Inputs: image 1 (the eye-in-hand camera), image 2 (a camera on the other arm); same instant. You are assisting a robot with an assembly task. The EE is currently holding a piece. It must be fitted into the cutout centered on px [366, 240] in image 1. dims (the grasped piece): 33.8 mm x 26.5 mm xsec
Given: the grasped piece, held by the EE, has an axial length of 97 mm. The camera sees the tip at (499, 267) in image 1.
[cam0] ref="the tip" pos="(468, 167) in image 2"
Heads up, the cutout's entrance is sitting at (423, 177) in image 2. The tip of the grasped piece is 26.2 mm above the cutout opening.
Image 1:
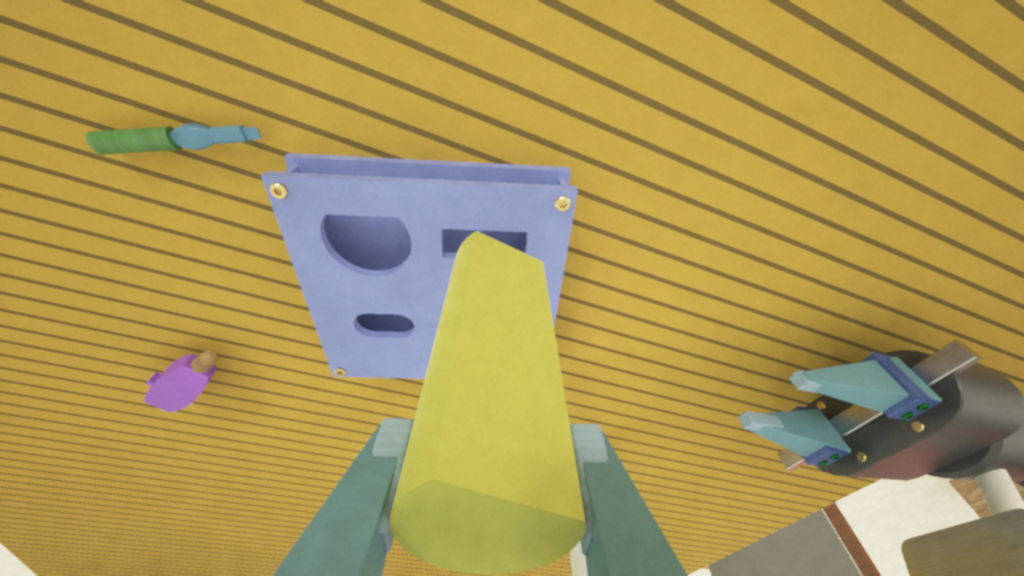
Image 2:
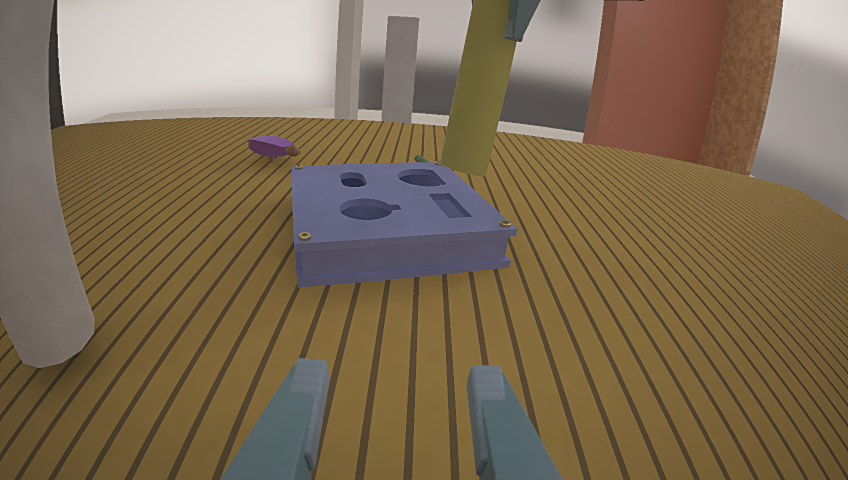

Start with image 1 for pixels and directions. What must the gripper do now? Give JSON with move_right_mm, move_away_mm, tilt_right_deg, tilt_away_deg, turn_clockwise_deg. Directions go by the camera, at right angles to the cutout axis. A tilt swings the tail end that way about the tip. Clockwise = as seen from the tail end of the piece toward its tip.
{"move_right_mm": -53.7, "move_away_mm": 23.0, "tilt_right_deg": 3, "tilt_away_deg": 6, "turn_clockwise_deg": -24}
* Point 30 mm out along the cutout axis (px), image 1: (345, 281)
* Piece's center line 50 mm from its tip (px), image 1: (495, 352)
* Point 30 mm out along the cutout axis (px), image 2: (427, 136)
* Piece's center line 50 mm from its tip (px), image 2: (487, 83)
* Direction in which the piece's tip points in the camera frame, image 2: [-0.19, 0.90, 0.40]
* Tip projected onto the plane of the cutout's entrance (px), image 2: (463, 208)
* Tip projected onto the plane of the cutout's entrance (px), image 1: (499, 232)

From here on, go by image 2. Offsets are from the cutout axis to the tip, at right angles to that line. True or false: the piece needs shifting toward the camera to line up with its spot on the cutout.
False

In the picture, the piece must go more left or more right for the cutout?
More left

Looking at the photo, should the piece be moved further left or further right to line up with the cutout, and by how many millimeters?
Further left, 28 mm

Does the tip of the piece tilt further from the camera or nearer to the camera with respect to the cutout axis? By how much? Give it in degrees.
Nearer, 4°
